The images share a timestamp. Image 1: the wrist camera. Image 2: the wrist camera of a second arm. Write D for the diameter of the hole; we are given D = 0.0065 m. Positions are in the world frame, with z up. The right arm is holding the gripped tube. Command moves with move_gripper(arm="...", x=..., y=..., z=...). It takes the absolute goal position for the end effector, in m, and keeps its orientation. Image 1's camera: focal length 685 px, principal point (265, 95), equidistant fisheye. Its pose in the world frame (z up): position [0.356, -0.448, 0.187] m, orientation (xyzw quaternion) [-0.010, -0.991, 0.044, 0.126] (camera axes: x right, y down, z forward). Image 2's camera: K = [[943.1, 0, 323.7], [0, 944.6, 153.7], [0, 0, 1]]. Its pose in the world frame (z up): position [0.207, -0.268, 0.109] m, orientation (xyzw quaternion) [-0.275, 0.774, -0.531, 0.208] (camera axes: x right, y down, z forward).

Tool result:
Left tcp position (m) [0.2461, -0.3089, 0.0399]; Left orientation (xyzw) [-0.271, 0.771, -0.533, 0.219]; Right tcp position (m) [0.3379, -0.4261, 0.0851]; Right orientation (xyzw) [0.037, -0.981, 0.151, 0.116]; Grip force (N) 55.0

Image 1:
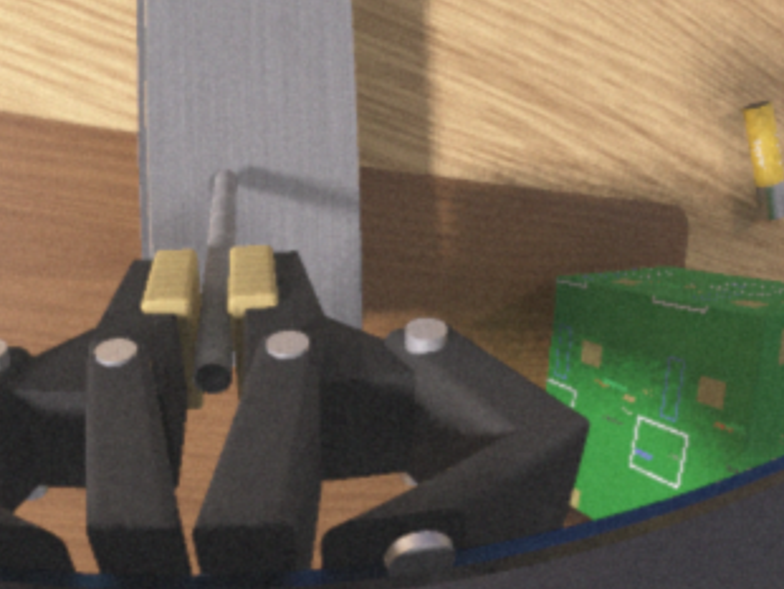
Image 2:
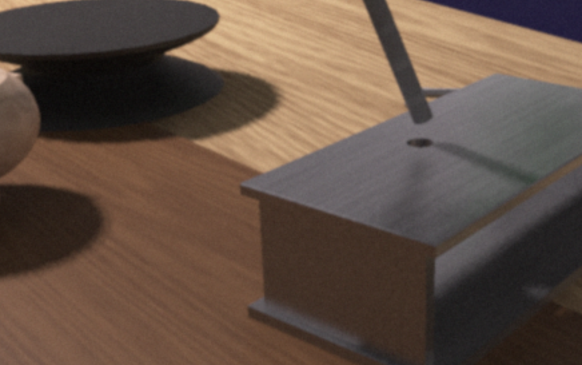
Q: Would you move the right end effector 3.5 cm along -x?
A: move_gripper(arm="right", x=0.3029, y=-0.4261, z=0.0851)
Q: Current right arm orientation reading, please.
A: [0.037, -0.981, 0.151, 0.116]
